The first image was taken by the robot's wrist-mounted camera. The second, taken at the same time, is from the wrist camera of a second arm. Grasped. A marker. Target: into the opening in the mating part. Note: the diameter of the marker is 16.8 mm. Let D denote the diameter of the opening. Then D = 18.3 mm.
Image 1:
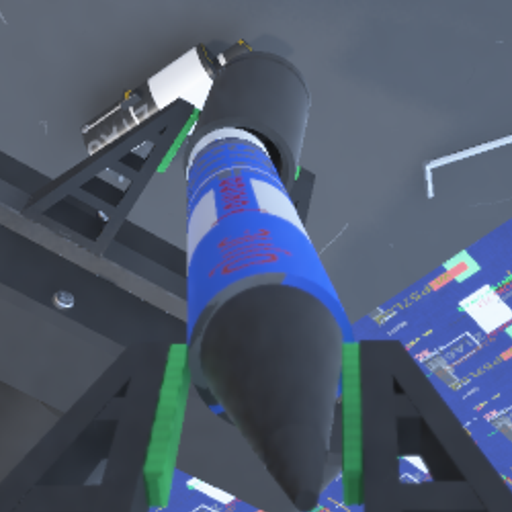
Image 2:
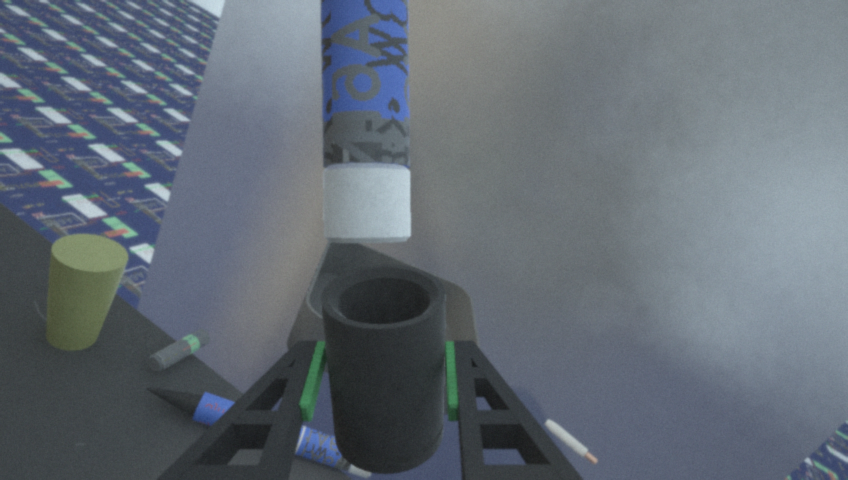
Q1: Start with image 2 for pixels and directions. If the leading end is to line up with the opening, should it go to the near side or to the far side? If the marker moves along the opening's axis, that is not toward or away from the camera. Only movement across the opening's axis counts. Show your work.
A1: Image 2: leading end at (367, 241), opening at (383, 293)
Image 1: leading end at (229, 168), opening at (239, 168)
Let g be the gap along the axis, d the offset away from image 2's camera, and s the offset to the right in image 2
s ≈ -2.7 mm
In image 2 it looks 10.2 mm out along the axis: 0.86 g + 0.51 d + 0.01 s = 10.2
In image 1 it looks 0.6 mm out along the axis: 0.51 g - 0.85 d + 0.13 s = 0.6
Solving: g = 9.3 mm, d = 4.4 mm
Answer: near side
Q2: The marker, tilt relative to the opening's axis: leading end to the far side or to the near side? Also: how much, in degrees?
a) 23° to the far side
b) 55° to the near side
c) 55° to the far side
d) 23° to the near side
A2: d
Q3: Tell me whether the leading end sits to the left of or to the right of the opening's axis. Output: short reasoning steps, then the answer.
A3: Leading end at (367, 241), opening at (383, 293)
Gap along the axis ≈ 9.3 mm
Pushed straight in, it lands at (369, 282)
Its miss has a component of 13.5 px left
Scale that way ≈ 5.02 px/mm
Offset = 13.5 / 5.02 = 2.7 mm
Answer: left
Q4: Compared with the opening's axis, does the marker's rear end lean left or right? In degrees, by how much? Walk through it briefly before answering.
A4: Leading end at (367, 241)
30 mm back along its center line: (365, 86)
If it were straight, that would be at (359, 83)
The difference has a component of 5.8 px right
At about 5.5 px/mm, that's 5.8 / 5.5 = 1.1 mm
Its rear end leans asin(1.1 / 30) = 2° that way, so its leading end points left
Answer: right, 2°
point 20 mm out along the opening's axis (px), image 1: (224, 216)
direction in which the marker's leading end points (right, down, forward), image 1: [-0.14, -0.14, 0.98]
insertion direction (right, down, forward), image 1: [0.07, -0.46, 0.88]
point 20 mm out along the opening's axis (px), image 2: (379, 197)
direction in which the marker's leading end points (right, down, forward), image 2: [0.01, 1.00, 0.04]
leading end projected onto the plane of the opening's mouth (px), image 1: (236, 146)
